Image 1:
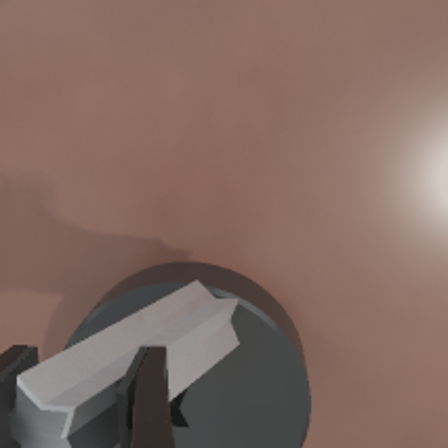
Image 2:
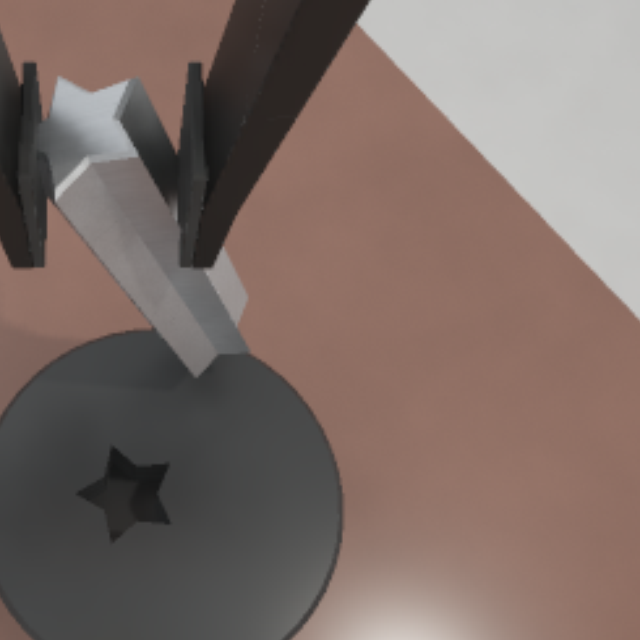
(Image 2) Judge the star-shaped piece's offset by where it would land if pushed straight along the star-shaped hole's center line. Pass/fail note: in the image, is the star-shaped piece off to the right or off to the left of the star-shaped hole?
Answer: Off to the right
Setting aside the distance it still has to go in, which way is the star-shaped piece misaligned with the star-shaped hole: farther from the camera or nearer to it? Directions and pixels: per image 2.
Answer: Farther
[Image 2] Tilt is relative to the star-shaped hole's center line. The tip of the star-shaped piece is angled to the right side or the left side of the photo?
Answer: It is angled to the right side.
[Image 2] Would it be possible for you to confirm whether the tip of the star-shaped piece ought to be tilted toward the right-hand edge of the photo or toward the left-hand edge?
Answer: It ought to be tilted toward the left-hand edge.
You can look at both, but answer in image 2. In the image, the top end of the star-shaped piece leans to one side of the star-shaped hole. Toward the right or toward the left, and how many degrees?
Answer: Toward the left, 21°
